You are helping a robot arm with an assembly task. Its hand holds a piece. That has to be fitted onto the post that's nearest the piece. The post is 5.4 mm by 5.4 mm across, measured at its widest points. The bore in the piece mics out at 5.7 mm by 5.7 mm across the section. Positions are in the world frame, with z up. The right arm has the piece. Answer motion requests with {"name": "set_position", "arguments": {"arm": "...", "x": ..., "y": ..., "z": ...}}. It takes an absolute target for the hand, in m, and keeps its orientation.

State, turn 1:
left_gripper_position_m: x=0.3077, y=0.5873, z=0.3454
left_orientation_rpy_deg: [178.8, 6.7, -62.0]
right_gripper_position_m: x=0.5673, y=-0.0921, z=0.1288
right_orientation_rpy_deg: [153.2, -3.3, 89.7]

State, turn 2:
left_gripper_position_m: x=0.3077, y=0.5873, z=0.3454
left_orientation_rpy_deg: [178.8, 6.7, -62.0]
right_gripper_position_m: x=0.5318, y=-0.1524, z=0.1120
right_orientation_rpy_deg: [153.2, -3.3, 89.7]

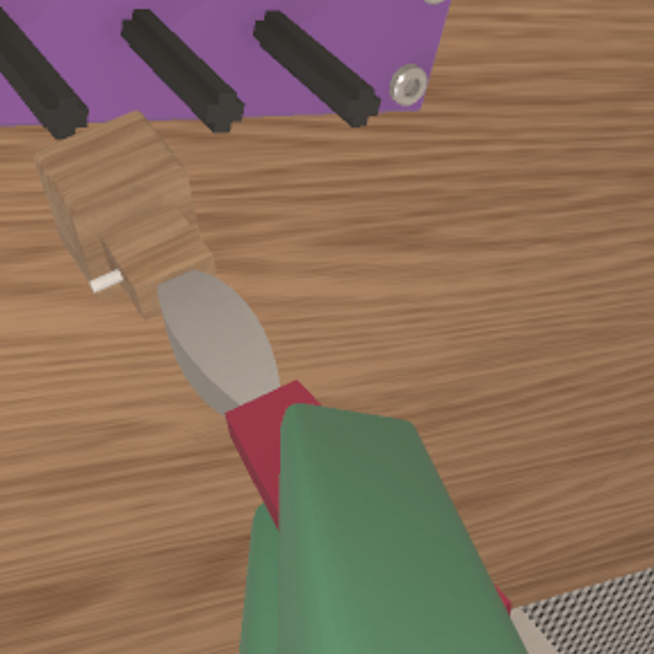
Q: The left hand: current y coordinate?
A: 0.5873

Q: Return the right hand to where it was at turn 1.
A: {"name": "set_position", "arguments": {"arm": "right", "x": 0.5673, "y": -0.0921, "z": 0.1288}}

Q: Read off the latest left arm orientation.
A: [178.8, 6.7, -62.0]
